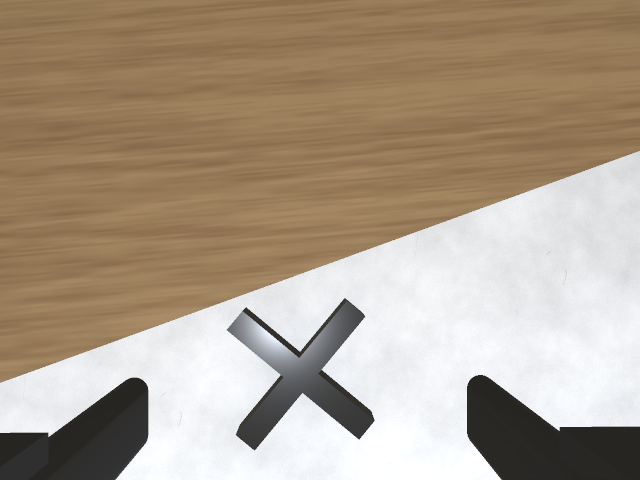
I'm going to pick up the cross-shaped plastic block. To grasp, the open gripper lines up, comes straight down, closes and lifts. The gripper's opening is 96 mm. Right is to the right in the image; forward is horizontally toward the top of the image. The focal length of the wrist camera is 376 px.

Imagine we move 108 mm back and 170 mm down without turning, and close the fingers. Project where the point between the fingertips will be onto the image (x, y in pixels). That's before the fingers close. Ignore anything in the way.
[310, 454]

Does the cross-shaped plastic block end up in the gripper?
No.

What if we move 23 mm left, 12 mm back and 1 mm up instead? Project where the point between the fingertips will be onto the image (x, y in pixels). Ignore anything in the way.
[232, 453]

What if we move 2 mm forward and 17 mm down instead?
[309, 381]

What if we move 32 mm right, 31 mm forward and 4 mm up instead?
[418, 311]

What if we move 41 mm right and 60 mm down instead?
[399, 352]

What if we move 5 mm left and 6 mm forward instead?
[291, 391]

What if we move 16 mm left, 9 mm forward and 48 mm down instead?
[272, 341]

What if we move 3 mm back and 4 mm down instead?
[309, 412]

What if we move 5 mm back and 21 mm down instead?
[308, 398]
